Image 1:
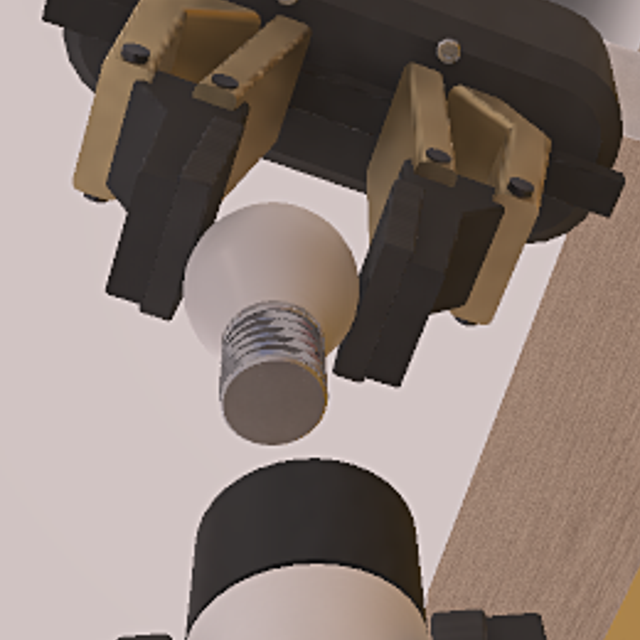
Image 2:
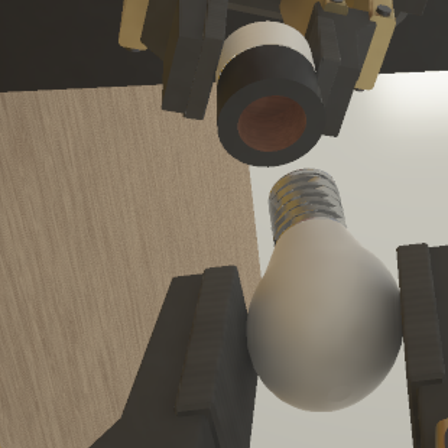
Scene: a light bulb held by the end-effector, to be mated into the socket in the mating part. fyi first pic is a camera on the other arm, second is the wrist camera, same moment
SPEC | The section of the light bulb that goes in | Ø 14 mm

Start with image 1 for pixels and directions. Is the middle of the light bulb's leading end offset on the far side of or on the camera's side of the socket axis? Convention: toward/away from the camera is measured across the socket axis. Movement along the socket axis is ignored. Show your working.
Image 1: leading end at (274, 403), socket at (307, 545)
Image 2: leading end at (303, 193), socket at (272, 124)
Let g be the gap along the axis, d the offset away from image 1's camera, and s the offset to the right in image 1
s ≈ -4.1 mm
In image 1 it looks 17.5 mm out along the axis: 0.67 g - 0.74 d - 0.02 s = 17.5
In image 2 it looks 14.4 mm out along the axis: 0.58 g + 0.79 d - 0.19 s = 14.4
Solving: g = 24.9 mm, d = -1.0 mm
Final answer: Camera's side
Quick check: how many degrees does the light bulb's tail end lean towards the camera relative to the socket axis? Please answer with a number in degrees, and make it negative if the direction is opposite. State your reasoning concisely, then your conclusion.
Leading end at (274, 403)
30 mm back along its center line: (272, 288)
If it were straight, that would be at (277, 280)
The difference has a component of 7.8 px away from the camera
At about 5.82 px/mm, that's 7.8 / 5.82 = 1.3 mm
Its tail end leans asin(1.3 / 30) = 2° that way, so its leading end points towards the camera
Final answer: -2
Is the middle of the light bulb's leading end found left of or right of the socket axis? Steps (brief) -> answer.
Leading end at (274, 403), socket at (307, 545)
Gap along the axis ≈ 24.7 mm
Pushed straight in, it lands at (269, 539)
Its miss has a component of 37.5 px left
Scale that way ≈ 9.24 px/mm
Offset = 37.5 / 9.24 = 4.1 mm
Final answer: Left
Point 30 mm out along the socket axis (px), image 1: (306, 384)
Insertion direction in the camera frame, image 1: [0.13, 0.44, -0.89]
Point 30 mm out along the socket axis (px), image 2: (284, 216)
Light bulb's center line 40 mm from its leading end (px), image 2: (336, 377)
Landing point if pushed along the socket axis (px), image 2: (291, 120)
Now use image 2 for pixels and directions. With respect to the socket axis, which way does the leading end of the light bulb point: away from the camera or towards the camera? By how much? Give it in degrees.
Towards, 3°
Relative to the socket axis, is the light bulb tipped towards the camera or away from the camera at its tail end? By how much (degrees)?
Away, 3°
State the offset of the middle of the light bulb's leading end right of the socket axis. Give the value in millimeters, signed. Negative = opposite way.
4.2
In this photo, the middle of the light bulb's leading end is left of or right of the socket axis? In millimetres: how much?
Right, 4.2 mm
